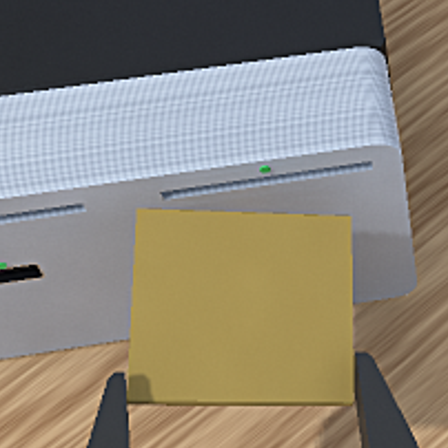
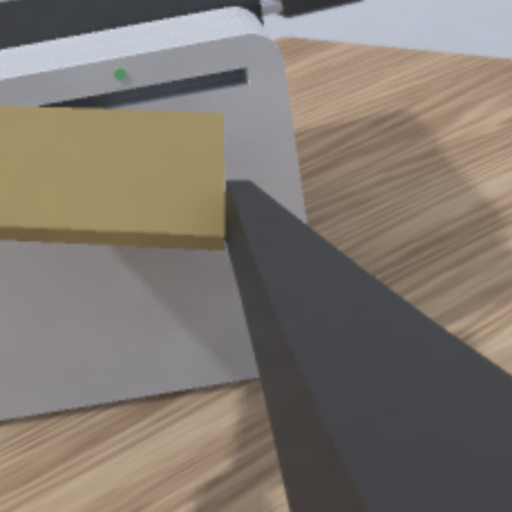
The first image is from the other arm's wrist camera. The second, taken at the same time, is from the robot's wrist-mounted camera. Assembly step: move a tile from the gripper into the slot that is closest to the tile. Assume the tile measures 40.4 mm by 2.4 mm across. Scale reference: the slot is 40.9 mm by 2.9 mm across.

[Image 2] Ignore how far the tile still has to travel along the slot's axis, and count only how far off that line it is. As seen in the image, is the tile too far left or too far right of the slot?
Too far left
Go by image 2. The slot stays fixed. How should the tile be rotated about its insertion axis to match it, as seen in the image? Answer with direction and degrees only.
counterclockwise 11 degrees
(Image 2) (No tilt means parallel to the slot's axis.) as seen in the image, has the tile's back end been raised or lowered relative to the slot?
it's been lowered.
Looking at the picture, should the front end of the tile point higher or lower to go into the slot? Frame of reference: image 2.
lower
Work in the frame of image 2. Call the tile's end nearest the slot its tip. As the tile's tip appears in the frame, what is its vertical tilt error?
Tip tilted up
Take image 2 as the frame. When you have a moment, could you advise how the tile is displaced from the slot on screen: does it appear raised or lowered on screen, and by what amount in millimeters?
Lowered, 0.9 mm
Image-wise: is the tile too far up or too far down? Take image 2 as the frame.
Too far down
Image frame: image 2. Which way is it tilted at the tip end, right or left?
right
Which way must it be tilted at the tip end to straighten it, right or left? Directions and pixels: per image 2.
left
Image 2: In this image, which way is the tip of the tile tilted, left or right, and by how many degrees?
Right, 5 degrees
